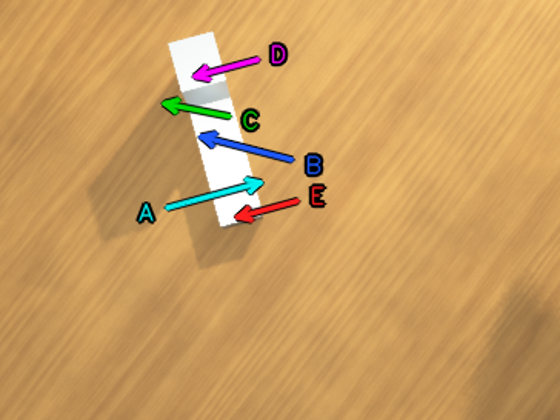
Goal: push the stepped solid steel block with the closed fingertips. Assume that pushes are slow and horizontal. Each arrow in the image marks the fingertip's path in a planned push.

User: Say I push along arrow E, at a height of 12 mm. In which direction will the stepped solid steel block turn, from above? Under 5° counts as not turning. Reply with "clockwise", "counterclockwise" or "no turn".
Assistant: clockwise
